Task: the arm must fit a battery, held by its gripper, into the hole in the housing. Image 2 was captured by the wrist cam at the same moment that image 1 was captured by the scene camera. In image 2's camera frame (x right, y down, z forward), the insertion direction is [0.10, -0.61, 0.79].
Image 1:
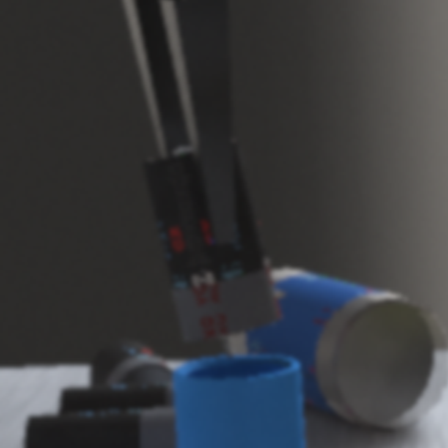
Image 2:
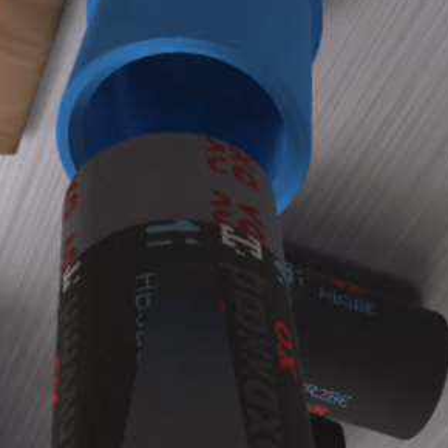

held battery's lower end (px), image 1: (233, 329)
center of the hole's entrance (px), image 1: (236, 367)
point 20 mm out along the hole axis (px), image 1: (232, 307)
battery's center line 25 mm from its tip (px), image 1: (215, 256)
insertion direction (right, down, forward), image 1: [0.06, 1.00, 0.07]
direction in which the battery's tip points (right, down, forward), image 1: [0.23, 0.97, 0.00]
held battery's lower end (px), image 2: (169, 210)
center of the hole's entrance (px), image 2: (182, 148)
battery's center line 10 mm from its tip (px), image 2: (171, 258)
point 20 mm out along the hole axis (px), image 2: (168, 227)
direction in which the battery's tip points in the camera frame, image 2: [-0.05, -0.69, 0.72]
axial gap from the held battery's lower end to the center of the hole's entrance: 11.8 mm
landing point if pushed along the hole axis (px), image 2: (177, 165)
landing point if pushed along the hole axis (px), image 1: (235, 365)
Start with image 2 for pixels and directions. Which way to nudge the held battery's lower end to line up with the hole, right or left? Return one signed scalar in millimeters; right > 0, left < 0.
0.3
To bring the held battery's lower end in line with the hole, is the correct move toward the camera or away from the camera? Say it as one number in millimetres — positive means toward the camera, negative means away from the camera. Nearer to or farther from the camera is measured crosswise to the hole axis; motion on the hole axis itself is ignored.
3.7
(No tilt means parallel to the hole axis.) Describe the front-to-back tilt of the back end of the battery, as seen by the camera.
Leaning away from the camera
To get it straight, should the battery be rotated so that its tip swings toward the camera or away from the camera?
Away from the camera
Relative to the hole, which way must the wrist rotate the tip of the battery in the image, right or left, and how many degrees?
Right, 9 degrees
